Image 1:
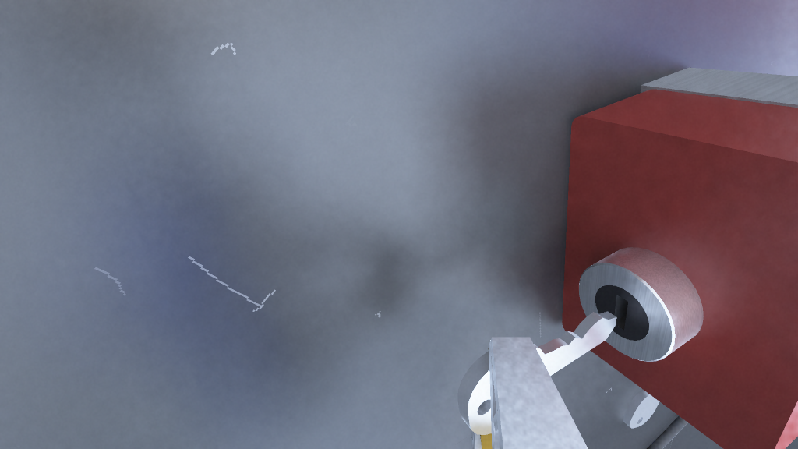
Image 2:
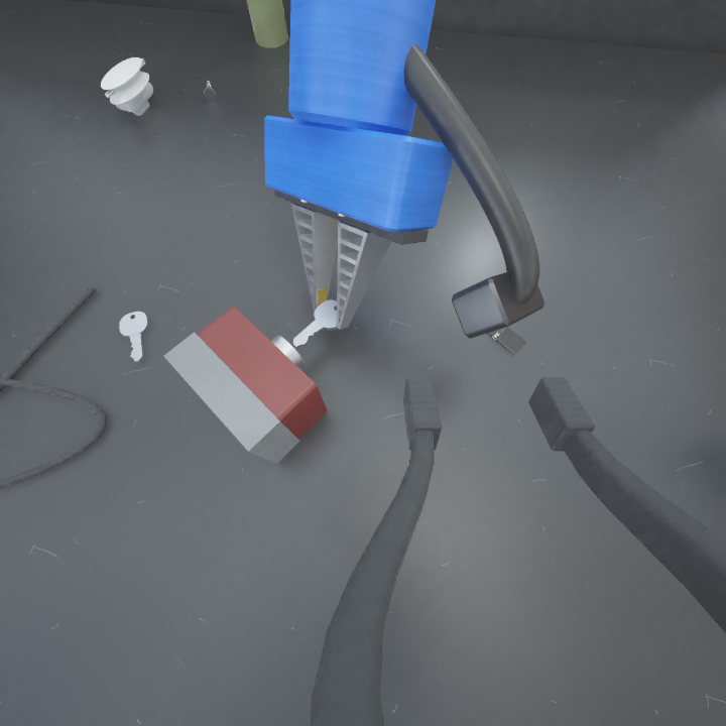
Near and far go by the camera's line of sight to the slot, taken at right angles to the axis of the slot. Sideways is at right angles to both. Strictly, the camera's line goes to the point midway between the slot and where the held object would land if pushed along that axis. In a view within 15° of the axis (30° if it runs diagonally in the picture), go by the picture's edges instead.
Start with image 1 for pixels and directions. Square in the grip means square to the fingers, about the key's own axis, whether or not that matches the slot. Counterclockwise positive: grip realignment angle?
-18°

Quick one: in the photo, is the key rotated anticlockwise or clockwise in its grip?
It's rotated anticlockwise in its grip.
